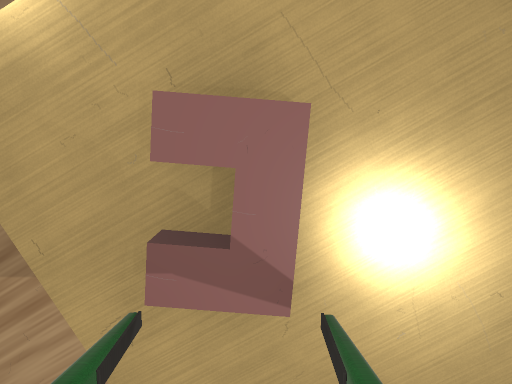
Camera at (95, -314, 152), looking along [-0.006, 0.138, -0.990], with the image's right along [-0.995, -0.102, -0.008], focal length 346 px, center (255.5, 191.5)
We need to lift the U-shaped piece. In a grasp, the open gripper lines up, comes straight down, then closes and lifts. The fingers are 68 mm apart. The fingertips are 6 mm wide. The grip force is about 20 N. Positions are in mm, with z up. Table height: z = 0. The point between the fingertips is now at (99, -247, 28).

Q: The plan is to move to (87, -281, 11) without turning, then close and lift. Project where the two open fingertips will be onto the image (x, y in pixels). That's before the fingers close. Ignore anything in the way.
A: (190, 224) and (353, 226)

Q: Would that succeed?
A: Yes
